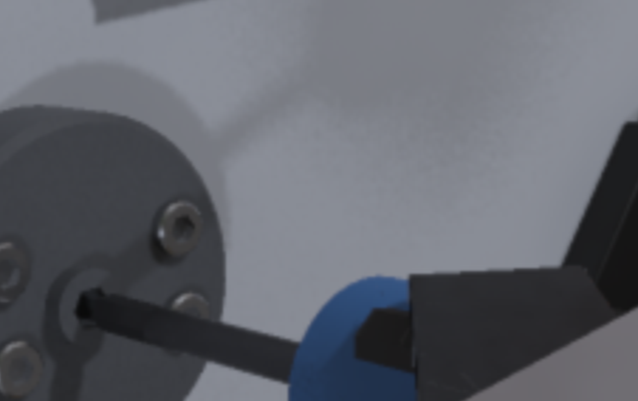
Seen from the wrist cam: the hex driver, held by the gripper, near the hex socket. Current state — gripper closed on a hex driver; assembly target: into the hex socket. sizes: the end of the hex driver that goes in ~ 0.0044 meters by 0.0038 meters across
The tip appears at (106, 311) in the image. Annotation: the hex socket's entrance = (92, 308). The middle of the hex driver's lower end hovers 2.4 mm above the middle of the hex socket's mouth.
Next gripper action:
It's lined up and straight, so slide it straight in.
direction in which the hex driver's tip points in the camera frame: [-0.67, -0.22, 0.71]
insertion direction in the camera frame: [-0.67, -0.22, 0.71]
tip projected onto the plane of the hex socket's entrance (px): (93, 308)
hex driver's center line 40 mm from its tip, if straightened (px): (350, 379)
